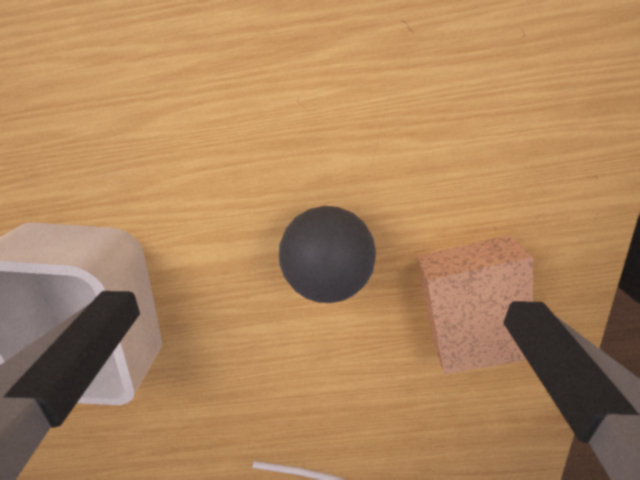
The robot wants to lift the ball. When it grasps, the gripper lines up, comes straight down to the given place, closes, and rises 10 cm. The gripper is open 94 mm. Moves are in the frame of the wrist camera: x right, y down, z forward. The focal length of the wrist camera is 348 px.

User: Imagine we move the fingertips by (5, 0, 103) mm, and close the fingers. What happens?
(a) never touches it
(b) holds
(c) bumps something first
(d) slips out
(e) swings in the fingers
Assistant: d

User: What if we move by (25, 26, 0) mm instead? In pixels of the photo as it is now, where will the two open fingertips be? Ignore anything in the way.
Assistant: (237, 404) and (604, 414)

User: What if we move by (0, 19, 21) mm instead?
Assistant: (172, 351) and (470, 359)

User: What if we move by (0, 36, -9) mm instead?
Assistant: (117, 467) and (526, 479)
